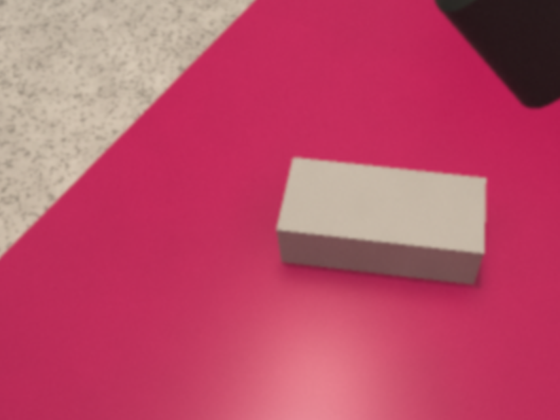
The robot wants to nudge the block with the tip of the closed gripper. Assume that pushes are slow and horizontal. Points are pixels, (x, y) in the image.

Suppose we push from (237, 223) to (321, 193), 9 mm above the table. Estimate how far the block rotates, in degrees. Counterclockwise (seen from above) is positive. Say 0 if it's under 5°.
-13
